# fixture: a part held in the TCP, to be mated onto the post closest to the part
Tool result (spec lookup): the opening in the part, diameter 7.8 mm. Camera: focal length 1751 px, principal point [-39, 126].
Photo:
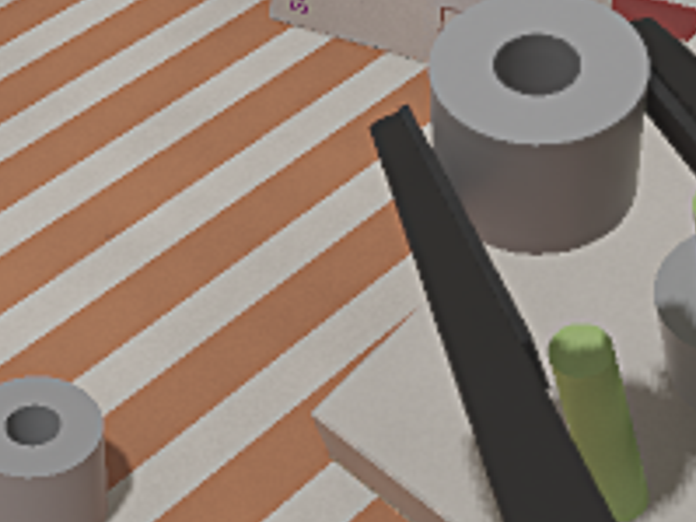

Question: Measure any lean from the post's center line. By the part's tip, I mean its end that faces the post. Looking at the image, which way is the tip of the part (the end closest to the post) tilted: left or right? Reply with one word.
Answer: left

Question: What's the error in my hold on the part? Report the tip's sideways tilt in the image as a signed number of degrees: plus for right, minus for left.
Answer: -10°
